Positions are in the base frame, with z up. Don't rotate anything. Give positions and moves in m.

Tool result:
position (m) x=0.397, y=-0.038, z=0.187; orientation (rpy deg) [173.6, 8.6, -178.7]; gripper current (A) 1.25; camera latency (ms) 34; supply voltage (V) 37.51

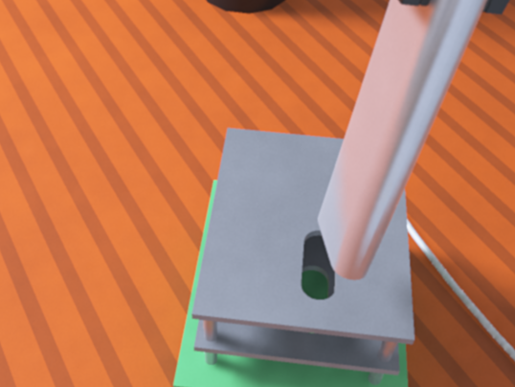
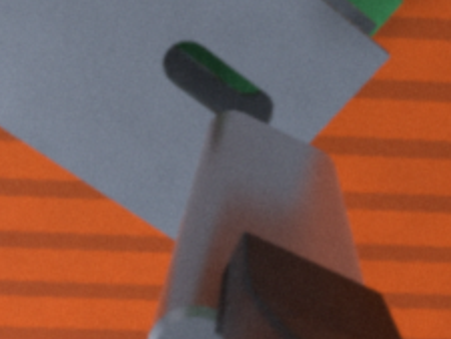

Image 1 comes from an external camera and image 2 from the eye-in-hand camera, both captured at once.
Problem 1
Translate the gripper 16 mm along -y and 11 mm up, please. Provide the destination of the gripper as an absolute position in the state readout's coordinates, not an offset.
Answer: x=0.397, y=-0.054, z=0.198
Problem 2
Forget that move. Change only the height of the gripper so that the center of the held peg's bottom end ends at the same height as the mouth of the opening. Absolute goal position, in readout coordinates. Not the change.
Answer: x=0.397, y=-0.038, z=0.160
